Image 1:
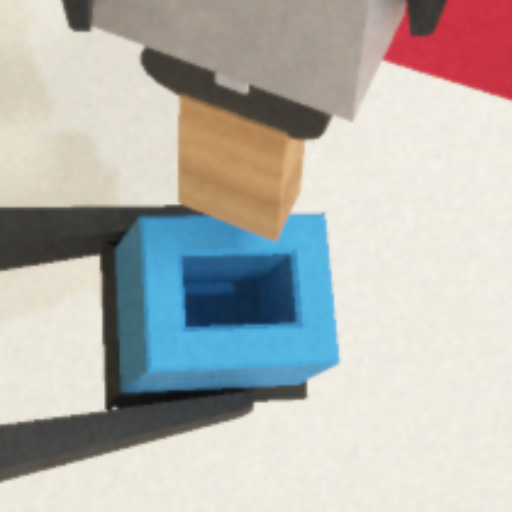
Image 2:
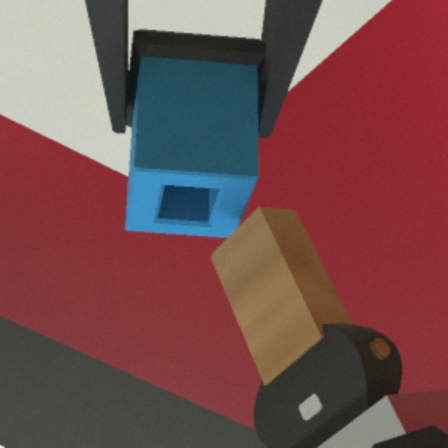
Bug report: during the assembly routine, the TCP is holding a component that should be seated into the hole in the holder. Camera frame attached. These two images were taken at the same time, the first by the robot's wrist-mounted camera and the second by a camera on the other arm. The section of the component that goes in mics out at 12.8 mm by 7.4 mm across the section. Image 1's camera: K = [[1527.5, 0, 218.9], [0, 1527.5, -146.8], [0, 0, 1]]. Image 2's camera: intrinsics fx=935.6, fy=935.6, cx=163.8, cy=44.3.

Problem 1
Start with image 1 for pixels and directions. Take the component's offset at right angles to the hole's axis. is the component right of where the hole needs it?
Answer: no
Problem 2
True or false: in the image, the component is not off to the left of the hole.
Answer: False
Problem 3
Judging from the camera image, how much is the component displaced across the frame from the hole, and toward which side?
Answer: 0.8 mm toward the left
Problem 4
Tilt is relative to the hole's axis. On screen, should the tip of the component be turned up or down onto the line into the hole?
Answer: up
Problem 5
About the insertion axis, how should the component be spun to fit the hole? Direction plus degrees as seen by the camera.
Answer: CCW 31°
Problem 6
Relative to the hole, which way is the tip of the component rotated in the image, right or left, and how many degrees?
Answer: Right, 11 degrees
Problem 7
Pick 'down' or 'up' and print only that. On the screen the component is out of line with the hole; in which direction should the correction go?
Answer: down
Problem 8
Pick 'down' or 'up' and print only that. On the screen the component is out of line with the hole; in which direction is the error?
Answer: up
